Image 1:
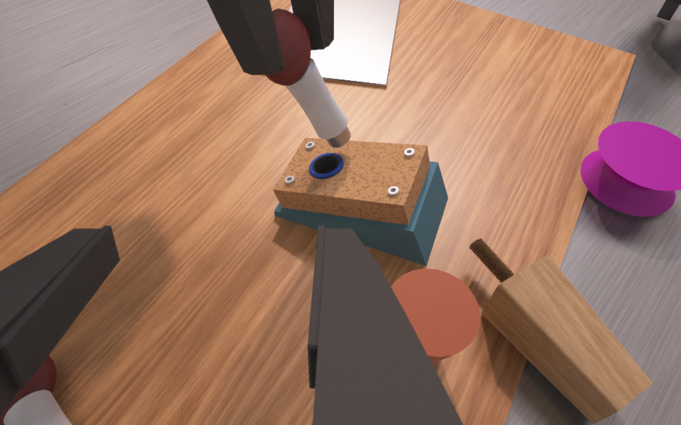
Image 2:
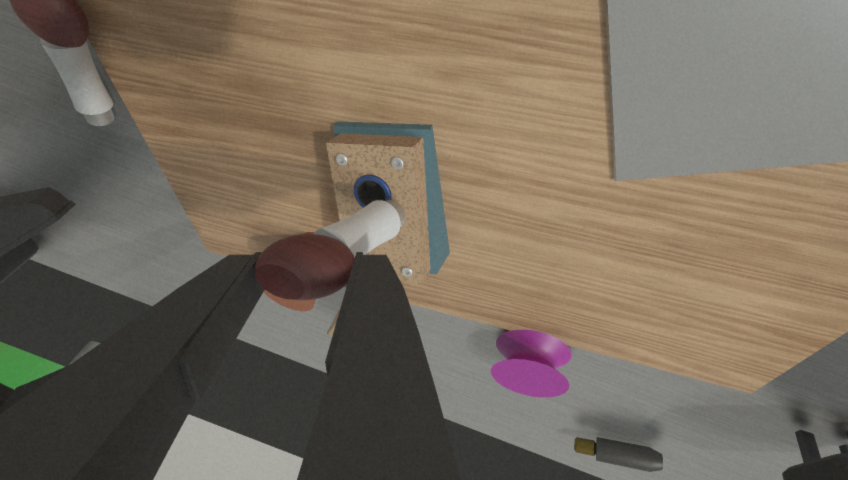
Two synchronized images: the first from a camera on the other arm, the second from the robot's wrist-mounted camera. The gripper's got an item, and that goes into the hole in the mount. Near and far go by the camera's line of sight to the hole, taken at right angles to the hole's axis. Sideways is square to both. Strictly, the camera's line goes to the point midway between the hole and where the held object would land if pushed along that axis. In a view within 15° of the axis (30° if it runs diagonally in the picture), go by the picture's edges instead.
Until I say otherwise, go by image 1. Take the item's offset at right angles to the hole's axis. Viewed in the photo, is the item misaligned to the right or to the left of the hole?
Right

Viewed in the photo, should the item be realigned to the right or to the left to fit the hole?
Left

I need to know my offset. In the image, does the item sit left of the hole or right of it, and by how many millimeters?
Right of it, 8.7 mm

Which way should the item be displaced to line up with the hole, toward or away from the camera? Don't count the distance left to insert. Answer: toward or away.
toward

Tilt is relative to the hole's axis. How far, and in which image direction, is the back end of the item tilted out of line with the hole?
11° to the left

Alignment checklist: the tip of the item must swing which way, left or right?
left

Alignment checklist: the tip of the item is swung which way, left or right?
right
